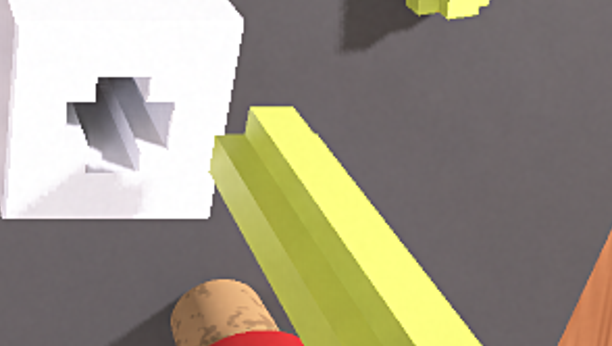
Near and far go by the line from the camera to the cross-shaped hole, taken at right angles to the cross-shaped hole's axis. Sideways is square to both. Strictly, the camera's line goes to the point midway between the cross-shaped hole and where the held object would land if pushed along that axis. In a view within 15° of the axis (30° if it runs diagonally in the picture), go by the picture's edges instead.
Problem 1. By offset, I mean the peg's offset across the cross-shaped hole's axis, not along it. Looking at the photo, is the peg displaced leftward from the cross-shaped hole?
No
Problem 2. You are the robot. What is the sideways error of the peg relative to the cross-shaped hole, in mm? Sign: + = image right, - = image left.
+10 mm
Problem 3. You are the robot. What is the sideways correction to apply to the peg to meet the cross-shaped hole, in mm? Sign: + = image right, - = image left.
-10 mm
